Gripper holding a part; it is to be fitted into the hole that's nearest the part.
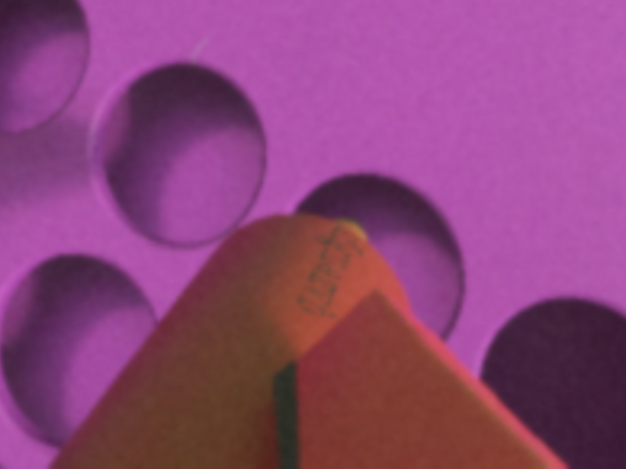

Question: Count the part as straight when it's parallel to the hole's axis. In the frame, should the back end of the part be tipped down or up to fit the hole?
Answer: up

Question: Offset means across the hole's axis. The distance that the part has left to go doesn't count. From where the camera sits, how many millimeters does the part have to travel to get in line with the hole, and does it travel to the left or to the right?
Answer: 1.1 mm, to the left

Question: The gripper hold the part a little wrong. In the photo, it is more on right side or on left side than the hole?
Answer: Right side

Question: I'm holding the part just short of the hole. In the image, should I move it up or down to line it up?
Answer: down

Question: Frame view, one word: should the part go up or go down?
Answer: down

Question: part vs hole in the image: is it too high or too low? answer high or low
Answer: high

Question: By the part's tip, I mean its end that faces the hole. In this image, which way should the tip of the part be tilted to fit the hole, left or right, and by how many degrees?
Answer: Left, 4 degrees
